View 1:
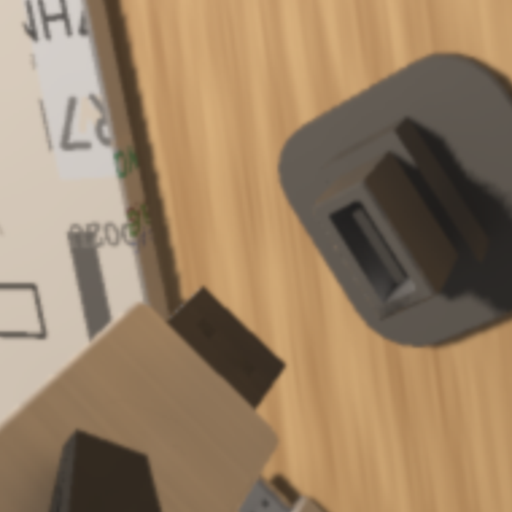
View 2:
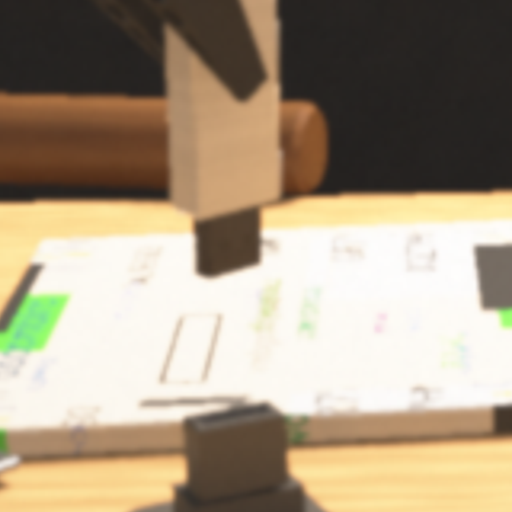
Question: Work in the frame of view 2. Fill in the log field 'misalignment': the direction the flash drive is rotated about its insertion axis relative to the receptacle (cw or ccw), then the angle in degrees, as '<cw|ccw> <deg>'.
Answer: ccw 20
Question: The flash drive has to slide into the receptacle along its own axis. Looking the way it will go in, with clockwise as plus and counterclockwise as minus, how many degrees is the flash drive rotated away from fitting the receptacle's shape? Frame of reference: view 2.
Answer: -20°
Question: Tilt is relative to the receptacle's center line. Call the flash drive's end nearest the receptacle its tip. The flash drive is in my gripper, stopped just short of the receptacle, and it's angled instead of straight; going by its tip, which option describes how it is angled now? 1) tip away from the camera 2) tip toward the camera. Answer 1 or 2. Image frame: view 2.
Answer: 1
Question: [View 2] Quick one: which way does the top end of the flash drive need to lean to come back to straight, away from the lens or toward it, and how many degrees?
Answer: Away from the lens, 2°
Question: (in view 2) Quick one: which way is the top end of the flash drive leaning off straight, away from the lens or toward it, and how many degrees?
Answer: Toward the lens, 2°
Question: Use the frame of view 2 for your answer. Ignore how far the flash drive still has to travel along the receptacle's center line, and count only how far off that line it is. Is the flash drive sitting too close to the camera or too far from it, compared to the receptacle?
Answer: Too far
